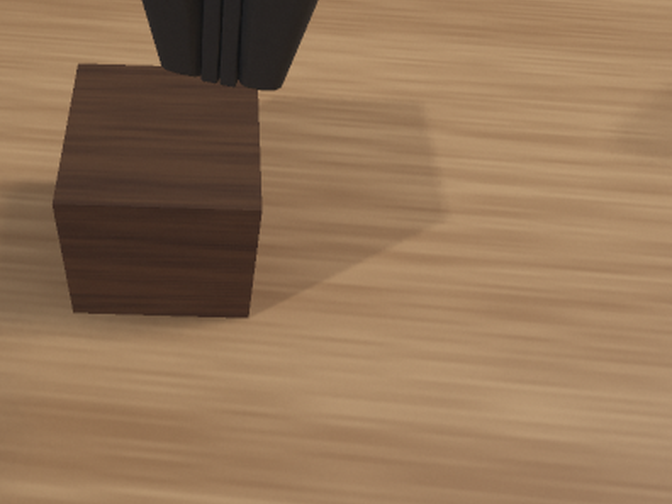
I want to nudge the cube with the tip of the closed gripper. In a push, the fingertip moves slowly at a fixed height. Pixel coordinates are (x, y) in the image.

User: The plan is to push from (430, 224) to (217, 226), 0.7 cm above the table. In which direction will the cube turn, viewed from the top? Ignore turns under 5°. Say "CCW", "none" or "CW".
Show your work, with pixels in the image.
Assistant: In the image, it goes mostly left.
The center of mass is at (164, 192). Projected to the push's height, it's at (165, 227).
The push's line passes through the center of mass.
Pushing left, through the center of mass, slides it with almost no turn.
Answer: none
